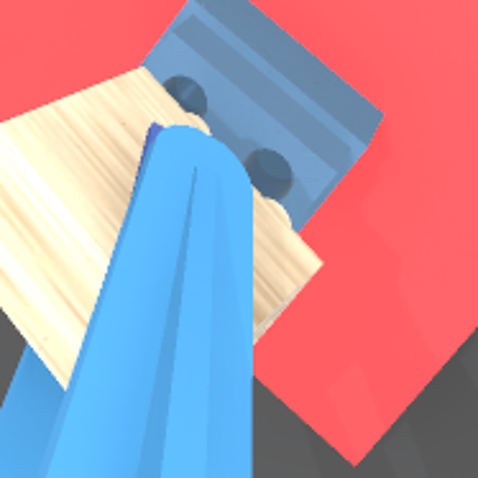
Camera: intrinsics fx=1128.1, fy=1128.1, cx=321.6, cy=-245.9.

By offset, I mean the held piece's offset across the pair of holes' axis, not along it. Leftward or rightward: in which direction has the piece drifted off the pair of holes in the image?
Rightward

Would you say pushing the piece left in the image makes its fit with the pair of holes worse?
No

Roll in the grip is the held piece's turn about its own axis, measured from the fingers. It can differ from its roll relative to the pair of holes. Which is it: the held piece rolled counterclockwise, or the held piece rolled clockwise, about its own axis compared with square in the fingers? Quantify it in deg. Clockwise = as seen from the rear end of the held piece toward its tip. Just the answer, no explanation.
0.0 degrees

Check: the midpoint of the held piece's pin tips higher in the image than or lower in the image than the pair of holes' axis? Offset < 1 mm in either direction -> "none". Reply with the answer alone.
lower

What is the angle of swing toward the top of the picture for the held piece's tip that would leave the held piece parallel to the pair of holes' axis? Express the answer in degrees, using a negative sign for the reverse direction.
4.6

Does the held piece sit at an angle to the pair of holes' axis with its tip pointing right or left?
right

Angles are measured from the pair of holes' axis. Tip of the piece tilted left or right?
Right
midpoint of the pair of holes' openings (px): (223, 138)
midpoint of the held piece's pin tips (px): (229, 180)
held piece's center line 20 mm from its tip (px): (157, 227)
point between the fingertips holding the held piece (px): (162, 196)
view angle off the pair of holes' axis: 28.4 degrees
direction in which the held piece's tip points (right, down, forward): [0.41, 0.03, 0.91]
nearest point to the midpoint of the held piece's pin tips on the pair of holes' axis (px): (211, 152)
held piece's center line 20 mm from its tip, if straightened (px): (181, 243)
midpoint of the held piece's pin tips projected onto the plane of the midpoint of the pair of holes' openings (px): (240, 165)
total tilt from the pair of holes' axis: 11.3 degrees
